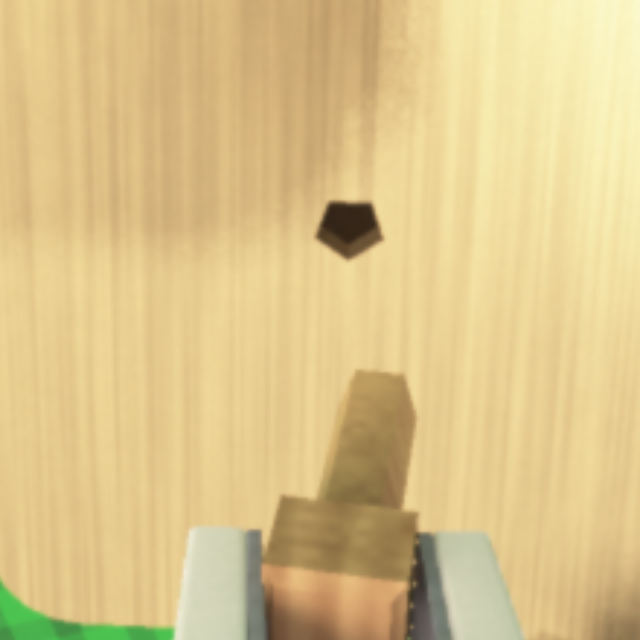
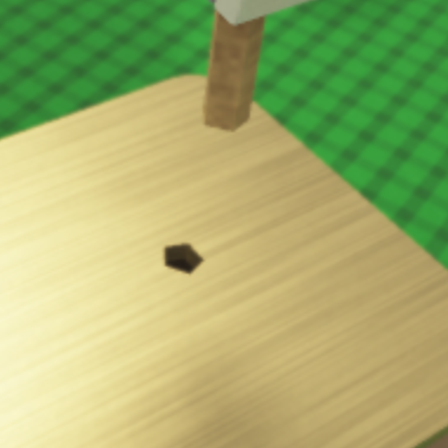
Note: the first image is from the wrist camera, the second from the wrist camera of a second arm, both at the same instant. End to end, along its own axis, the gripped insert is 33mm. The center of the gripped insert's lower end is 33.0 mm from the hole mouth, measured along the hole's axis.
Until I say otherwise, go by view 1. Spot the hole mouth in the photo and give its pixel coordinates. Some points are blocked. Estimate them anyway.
(349, 229)

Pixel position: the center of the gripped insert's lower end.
(378, 401)

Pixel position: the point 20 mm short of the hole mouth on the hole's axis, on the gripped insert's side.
(350, 320)

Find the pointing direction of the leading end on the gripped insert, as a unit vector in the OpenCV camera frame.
[0.19, -0.35, 0.92]

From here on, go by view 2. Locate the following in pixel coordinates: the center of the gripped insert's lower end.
(223, 118)

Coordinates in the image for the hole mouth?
(182, 257)

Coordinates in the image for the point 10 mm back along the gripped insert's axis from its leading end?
(232, 58)

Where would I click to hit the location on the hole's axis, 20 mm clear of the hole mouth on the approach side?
(203, 171)

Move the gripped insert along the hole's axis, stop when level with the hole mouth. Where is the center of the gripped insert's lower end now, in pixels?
(186, 268)

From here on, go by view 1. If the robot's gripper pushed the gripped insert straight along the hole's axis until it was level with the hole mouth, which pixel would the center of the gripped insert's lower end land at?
(371, 237)

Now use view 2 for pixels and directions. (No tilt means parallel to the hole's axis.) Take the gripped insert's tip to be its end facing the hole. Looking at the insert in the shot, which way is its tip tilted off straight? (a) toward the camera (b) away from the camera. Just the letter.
a

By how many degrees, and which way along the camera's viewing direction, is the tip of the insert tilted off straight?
5° toward the camera

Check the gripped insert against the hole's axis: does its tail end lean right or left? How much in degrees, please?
5° left

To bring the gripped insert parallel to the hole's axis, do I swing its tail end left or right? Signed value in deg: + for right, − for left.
5

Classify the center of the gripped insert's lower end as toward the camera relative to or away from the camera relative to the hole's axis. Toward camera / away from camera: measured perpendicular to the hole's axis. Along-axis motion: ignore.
Toward

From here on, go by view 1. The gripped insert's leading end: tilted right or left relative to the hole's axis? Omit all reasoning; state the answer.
Right

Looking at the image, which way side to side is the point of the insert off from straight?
Right
